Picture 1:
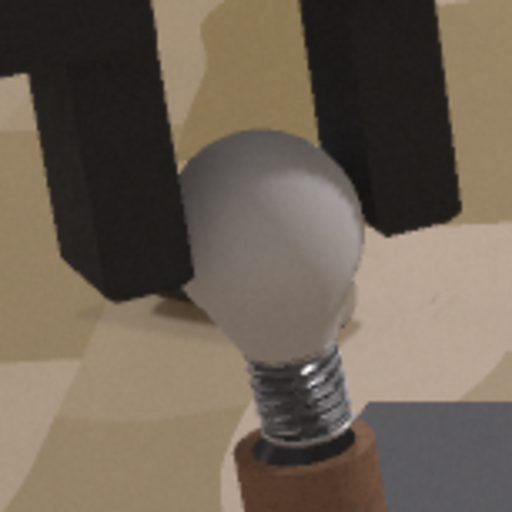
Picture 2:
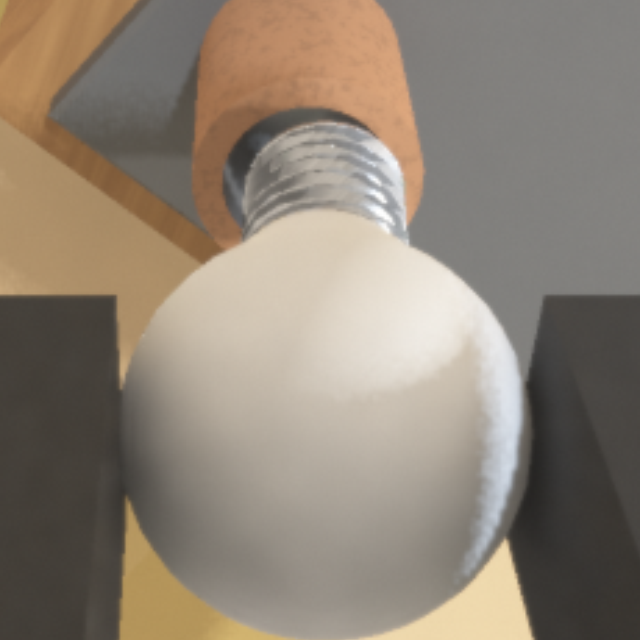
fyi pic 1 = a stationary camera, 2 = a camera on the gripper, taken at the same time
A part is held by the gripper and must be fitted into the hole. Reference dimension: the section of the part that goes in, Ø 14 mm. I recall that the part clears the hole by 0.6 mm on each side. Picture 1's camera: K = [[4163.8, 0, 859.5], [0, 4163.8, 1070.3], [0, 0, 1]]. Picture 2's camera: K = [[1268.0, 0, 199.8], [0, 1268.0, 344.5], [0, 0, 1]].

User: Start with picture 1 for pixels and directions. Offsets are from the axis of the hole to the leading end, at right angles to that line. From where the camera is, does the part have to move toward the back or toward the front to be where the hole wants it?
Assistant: front
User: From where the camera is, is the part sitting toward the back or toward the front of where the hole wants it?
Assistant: back
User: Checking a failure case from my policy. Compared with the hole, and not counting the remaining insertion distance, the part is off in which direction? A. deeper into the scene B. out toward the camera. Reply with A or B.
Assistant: A
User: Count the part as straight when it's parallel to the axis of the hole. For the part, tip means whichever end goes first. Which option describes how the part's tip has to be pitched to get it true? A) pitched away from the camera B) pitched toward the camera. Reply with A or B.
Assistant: B
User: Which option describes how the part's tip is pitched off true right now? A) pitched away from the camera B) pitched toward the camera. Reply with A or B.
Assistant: A
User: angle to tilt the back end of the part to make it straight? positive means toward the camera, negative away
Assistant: -2°
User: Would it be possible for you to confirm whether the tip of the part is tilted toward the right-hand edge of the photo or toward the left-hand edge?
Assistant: It is tilted toward the right-hand edge.
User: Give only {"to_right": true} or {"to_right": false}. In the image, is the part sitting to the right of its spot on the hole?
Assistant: {"to_right": true}
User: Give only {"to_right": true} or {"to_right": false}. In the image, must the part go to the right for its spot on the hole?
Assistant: {"to_right": false}
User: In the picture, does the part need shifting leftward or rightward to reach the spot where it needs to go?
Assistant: It needs shifting leftward.
